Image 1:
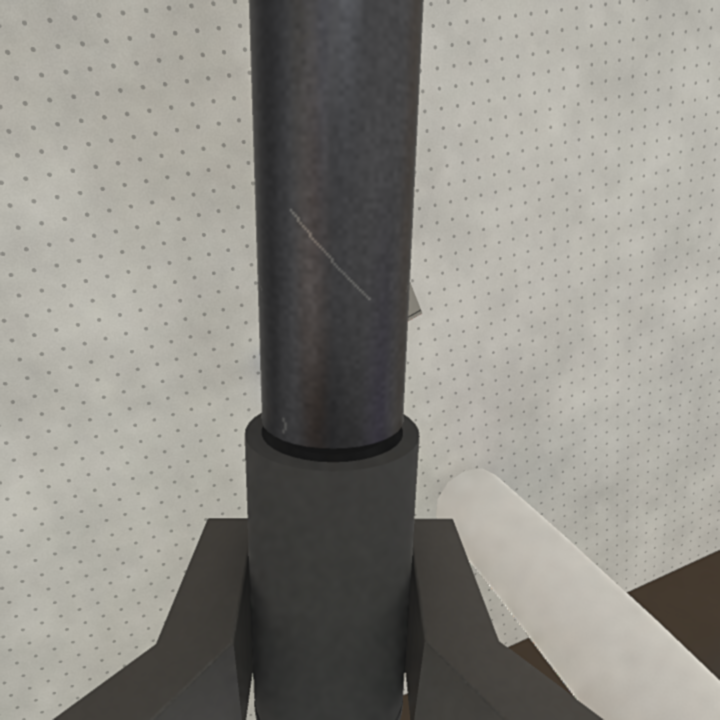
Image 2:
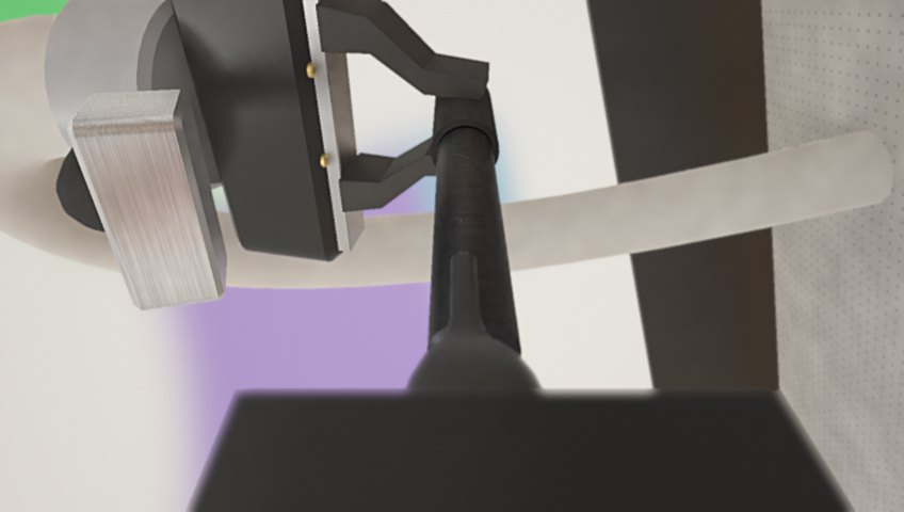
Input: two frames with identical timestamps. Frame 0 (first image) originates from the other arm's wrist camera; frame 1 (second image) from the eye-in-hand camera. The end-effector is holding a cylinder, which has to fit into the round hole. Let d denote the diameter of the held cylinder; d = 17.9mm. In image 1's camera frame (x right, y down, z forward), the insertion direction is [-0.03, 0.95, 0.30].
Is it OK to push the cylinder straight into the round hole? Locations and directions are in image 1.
Yes. It's lined up and straight, so slide it straight in.

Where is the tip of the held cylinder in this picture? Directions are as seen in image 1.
(332, 428)

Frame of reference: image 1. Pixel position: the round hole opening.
(332, 429)

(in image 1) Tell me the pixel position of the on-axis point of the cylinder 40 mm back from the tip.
(335, 85)

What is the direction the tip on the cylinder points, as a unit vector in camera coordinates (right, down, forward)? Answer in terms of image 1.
[-0.02, 0.95, 0.30]

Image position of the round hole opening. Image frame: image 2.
(465, 151)

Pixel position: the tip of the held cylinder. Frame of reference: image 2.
(465, 152)

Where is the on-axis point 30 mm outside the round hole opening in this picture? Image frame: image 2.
(467, 199)

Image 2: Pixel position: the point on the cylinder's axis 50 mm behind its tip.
(469, 240)

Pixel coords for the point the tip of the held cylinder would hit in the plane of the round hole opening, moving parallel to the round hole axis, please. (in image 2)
(465, 151)

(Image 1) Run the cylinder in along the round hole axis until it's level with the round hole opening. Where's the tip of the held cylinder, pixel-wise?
(332, 429)
